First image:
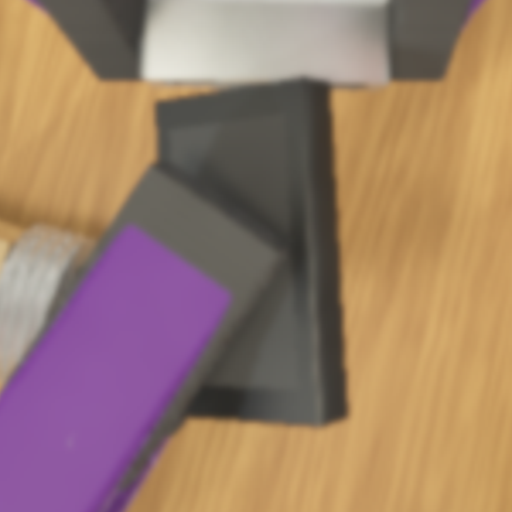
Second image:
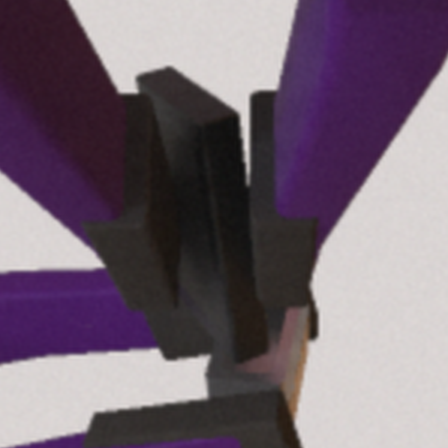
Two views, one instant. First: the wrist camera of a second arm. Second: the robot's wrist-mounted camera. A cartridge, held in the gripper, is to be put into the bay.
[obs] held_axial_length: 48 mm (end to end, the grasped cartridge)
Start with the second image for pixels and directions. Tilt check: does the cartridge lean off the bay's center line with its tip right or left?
Right
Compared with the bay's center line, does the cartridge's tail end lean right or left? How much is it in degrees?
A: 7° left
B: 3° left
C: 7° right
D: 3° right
B
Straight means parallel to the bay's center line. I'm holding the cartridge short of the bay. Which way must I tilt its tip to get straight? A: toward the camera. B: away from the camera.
B
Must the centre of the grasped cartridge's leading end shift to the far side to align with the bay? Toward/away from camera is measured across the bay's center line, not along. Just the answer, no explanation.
Yes
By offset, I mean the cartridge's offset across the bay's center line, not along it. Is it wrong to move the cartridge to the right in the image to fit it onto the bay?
No
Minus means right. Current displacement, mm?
8 mm
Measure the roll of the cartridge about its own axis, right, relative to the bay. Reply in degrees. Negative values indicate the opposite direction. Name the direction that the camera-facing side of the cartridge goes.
+37
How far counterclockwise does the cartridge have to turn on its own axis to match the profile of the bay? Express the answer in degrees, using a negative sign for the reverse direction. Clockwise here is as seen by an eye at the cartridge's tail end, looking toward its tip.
-37
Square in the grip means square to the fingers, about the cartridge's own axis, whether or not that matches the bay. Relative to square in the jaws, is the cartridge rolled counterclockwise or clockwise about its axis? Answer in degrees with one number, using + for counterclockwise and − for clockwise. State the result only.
+27
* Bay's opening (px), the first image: [266, 85]
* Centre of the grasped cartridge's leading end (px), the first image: [239, 90]
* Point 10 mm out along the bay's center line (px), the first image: [265, 148]
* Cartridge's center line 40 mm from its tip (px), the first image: [251, 363]
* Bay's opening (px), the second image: [259, 318]
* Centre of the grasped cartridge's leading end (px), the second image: [222, 322]
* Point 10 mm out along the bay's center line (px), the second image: [257, 279]
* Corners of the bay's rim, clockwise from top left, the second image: [249, 271], [295, 274], [272, 374], [219, 369]
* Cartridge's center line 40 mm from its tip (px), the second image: [190, 135]
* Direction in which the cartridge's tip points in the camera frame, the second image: [0.10, 0.80, 0.60]
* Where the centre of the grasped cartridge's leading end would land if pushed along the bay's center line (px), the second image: [222, 328]
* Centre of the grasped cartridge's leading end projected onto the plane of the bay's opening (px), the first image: [239, 80]
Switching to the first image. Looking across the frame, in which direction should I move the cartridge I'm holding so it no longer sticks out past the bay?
To the right.
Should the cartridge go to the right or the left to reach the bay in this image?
The right
